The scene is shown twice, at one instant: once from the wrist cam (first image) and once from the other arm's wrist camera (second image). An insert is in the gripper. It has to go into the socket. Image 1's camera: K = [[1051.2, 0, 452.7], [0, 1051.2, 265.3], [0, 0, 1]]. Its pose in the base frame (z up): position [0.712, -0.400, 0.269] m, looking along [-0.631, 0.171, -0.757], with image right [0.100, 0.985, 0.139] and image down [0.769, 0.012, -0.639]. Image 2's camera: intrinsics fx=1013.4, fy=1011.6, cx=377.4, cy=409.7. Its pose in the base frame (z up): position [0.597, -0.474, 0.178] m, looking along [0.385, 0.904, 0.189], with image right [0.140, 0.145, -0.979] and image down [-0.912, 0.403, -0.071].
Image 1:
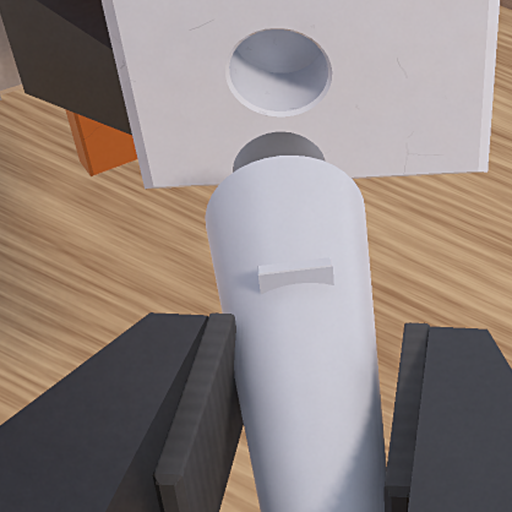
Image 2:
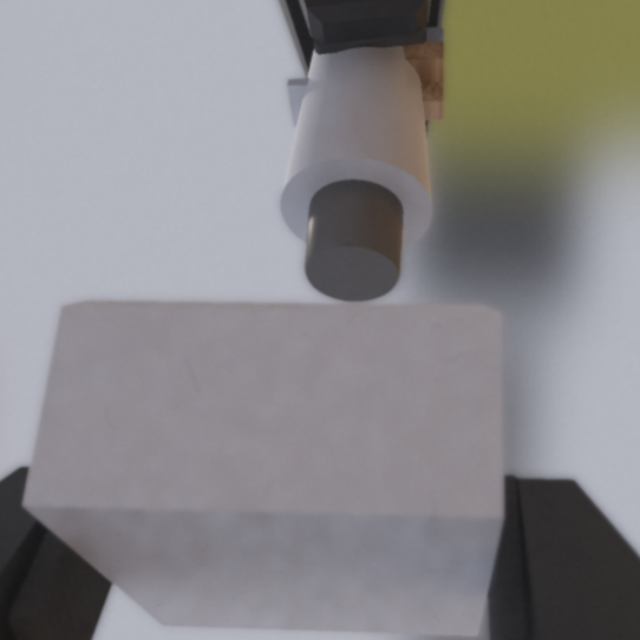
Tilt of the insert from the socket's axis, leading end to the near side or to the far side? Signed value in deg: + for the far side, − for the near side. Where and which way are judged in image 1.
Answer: 0.7
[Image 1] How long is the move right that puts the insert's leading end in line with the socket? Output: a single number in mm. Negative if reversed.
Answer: 0
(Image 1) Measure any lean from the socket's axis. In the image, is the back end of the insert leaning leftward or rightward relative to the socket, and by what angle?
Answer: Rightward, 5.0°
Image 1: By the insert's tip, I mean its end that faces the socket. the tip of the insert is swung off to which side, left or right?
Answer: left
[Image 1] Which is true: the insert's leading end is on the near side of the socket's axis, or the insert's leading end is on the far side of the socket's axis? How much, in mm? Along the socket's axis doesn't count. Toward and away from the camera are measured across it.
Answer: Far side, 3 mm
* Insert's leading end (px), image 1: (279, 167)
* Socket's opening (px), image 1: (279, 74)
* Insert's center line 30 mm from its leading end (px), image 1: (314, 423)
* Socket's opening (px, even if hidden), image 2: (310, 387)
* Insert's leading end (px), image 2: (352, 275)
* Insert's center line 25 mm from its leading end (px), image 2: (365, 71)
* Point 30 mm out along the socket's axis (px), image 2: (331, 103)
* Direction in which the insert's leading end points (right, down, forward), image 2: [-0.04, 0.88, -0.48]
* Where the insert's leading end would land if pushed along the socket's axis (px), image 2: (345, 387)
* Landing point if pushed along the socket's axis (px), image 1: (279, 98)
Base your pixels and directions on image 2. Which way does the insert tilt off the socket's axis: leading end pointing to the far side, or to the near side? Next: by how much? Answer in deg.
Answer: Near side, 5.0°
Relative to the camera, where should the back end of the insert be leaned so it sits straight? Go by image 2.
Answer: Toward the camera
